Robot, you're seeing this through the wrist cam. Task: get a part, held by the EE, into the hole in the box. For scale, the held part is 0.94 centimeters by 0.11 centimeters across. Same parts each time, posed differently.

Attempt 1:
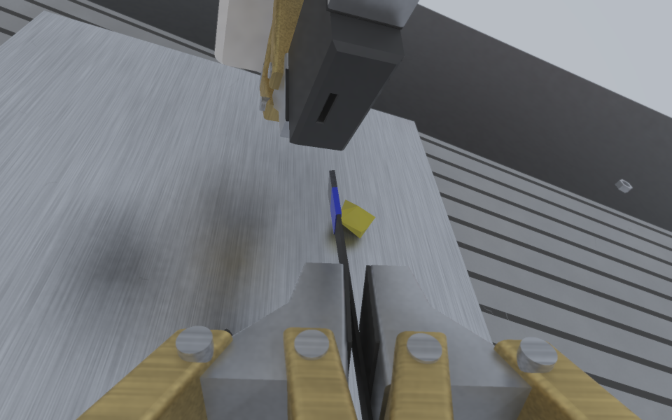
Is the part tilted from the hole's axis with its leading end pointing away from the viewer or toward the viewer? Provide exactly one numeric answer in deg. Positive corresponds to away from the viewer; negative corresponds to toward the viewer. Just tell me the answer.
3

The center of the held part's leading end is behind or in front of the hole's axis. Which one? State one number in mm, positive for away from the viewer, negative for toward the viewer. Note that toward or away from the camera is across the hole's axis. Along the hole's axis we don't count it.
4.6

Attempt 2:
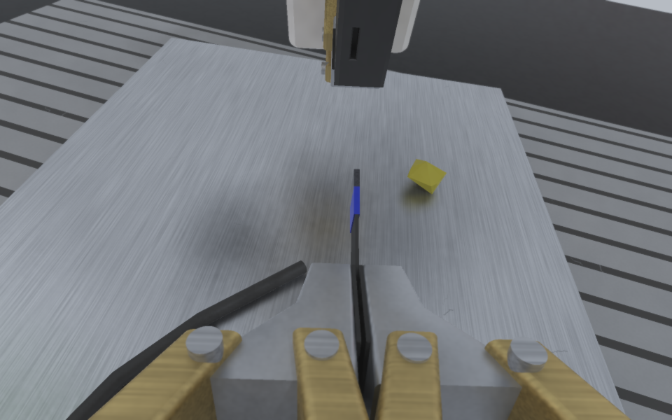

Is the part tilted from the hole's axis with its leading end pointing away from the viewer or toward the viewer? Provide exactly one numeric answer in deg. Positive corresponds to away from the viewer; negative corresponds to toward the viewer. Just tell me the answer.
0

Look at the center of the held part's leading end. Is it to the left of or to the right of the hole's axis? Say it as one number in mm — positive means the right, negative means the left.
0.0

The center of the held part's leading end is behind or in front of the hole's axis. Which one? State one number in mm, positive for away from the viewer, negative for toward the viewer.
0.0

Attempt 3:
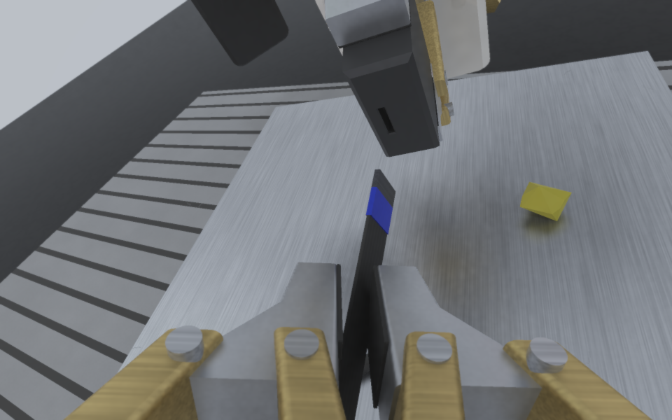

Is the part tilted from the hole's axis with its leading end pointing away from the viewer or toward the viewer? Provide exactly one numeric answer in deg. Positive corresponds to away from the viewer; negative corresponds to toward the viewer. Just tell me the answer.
-2

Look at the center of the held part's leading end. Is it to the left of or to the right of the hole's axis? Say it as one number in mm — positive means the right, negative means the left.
-0.8

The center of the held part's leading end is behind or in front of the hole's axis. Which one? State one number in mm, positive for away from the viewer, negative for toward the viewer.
-4.2

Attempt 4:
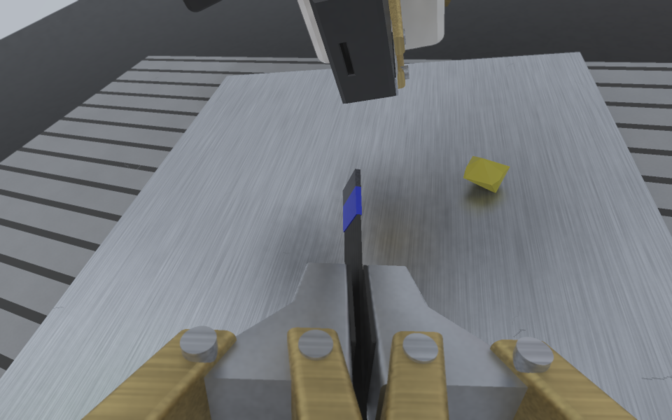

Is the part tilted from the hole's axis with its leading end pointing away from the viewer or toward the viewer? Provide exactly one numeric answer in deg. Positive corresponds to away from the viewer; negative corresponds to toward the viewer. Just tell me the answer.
0

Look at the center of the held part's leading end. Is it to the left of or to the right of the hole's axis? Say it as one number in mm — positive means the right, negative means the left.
0.7

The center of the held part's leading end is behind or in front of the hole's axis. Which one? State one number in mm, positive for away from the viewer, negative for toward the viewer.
3.9

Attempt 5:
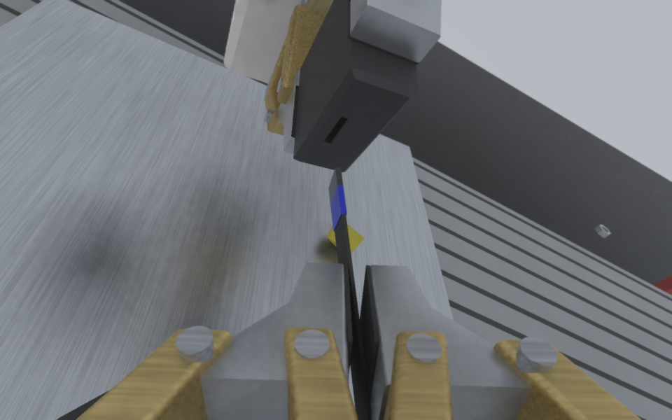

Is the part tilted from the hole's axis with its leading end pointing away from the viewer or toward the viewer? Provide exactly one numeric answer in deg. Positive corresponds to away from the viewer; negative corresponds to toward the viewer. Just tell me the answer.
-3

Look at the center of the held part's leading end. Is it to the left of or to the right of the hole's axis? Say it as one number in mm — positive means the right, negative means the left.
0.0

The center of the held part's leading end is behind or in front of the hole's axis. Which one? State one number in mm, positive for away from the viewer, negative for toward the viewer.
0.0
